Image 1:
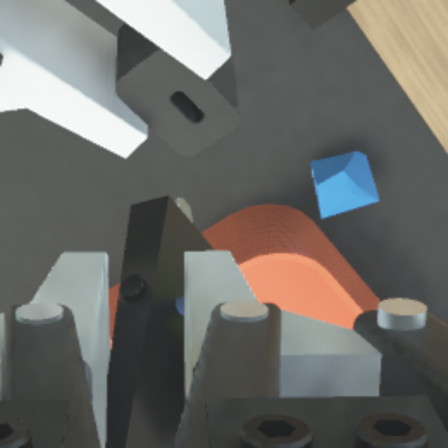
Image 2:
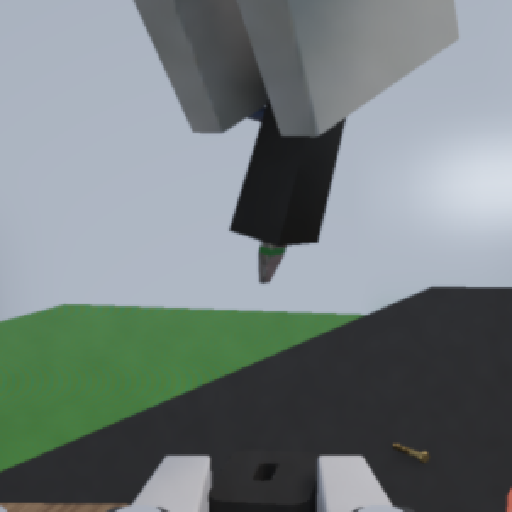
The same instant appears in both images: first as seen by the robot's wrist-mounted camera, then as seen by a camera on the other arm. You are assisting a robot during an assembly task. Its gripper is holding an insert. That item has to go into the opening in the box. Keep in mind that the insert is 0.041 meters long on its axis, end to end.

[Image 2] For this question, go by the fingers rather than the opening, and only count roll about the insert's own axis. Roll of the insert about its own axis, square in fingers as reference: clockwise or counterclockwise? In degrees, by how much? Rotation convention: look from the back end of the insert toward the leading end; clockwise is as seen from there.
Counterclockwise, 30°

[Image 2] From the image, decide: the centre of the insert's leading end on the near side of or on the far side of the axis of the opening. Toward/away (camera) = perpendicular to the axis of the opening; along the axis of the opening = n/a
Near side

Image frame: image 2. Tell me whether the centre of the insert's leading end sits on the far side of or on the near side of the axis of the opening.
Near side

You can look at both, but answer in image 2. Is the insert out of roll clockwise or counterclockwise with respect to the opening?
Clockwise

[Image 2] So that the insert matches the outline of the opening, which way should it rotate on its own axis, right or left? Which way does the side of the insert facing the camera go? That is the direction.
Right

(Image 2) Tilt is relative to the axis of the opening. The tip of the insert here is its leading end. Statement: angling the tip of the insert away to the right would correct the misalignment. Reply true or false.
true

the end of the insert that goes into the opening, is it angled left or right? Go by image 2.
left
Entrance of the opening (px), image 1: [187, 107]
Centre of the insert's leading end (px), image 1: [184, 202]
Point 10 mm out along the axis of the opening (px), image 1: [189, 146]
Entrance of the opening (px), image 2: [265, 470]
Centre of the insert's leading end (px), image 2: [264, 282]
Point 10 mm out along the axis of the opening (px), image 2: [264, 395]
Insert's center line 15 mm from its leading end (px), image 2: [297, 153]
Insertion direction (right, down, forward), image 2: [0.00, 0.93, 0.36]
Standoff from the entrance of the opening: 24.2 mm
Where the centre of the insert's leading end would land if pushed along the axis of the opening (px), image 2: [265, 474]
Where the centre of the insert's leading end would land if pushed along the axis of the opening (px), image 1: [180, 103]

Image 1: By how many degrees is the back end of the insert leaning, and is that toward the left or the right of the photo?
10°, toward the left.

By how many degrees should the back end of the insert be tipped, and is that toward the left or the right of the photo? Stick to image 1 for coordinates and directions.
10°, toward the right.
